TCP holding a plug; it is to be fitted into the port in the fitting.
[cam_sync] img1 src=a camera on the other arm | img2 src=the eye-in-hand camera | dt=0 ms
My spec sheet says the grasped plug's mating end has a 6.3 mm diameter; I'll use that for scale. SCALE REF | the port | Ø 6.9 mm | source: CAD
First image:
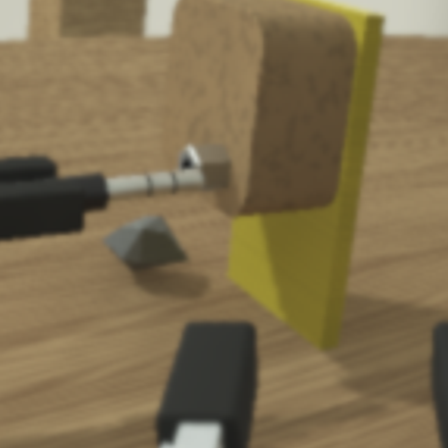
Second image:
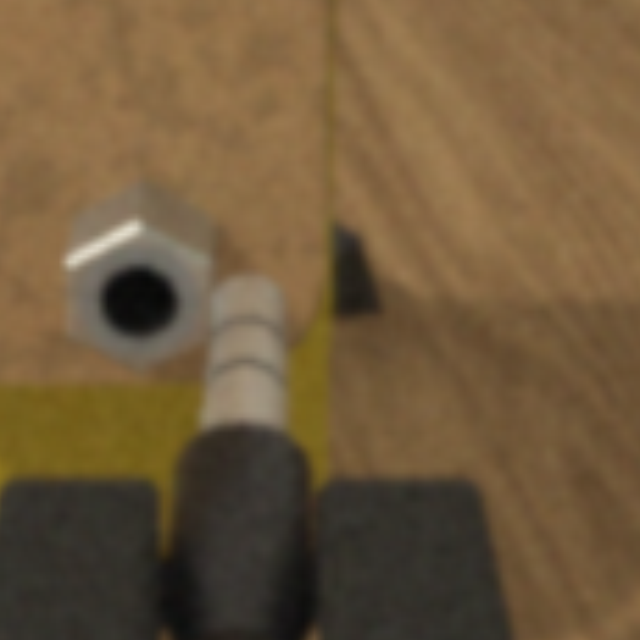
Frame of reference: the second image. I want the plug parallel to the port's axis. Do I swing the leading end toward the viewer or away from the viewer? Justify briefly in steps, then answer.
If it were straight, the plug would be seen about 24° from end-on
It's seen about 26° from end-on
Its rear end leans 26 - 24 = 2° away from the viewer, so its leading end points toward the viewer
Answer: away
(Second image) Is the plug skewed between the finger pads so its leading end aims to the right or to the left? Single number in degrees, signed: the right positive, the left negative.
1
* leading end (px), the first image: (201, 179)
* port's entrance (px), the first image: (187, 169)
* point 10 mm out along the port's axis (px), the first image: (156, 171)
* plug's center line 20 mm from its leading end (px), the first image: (136, 187)
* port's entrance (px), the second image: (139, 301)
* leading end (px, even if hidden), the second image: (249, 302)
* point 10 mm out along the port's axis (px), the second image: (133, 350)
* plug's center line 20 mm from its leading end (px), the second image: (245, 416)
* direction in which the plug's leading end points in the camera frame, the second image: [0.02, -0.41, 0.91]
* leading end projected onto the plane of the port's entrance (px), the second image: (249, 301)
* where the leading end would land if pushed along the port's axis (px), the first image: (201, 179)
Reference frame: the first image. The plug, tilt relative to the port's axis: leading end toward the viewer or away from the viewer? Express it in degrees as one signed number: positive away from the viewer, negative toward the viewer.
-2
